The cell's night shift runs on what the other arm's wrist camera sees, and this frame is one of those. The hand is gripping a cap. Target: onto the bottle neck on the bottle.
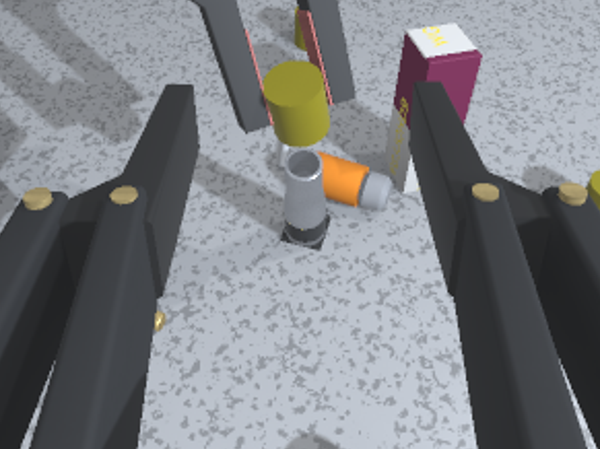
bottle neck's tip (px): (303, 163)
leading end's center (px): (301, 124)
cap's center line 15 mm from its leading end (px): (296, 100)
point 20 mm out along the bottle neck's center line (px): (302, 135)
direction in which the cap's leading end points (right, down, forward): [0.14, 0.63, 0.77]
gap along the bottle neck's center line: 27.2 mm
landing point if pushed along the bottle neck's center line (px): (303, 163)
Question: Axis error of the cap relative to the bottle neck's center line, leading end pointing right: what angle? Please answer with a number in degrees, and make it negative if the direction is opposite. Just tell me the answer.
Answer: +7
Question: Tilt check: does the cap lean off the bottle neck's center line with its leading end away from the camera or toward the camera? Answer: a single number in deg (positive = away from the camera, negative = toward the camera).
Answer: -2
